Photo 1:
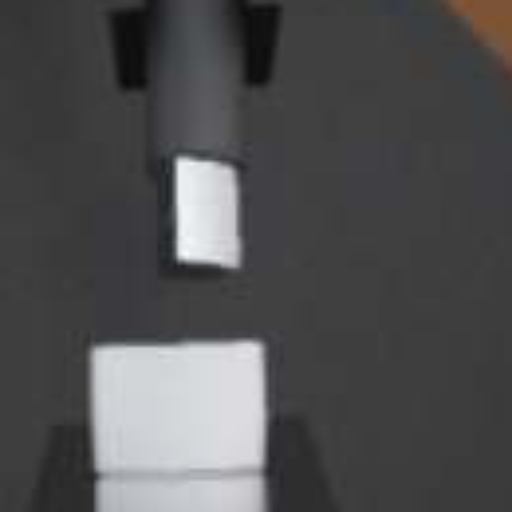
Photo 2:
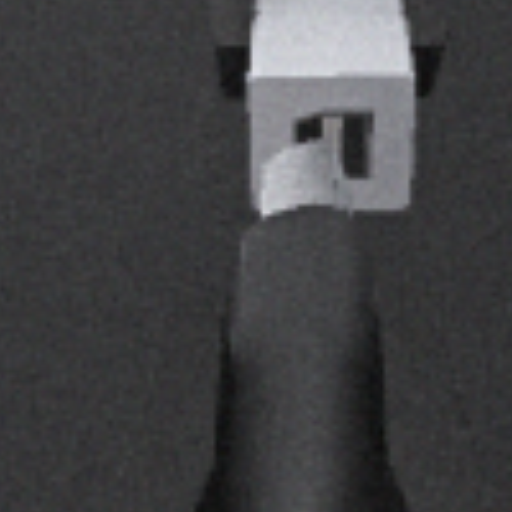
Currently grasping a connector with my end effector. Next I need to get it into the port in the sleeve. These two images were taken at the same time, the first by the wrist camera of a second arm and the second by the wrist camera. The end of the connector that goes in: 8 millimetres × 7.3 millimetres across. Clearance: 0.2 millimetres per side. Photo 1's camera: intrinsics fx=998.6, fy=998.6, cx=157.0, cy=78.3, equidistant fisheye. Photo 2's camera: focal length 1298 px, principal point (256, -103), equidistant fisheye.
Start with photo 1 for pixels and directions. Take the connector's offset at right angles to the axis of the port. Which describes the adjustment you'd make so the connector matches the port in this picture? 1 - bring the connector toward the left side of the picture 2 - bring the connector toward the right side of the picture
1
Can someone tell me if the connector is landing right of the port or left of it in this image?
It's landing right of it.
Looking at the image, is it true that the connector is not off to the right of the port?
No
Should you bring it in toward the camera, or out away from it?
Out away from it
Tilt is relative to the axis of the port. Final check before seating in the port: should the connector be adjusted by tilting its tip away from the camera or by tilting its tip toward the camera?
It should be adjusted by tilting its tip 2° toward the camera.
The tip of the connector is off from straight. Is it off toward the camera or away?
away
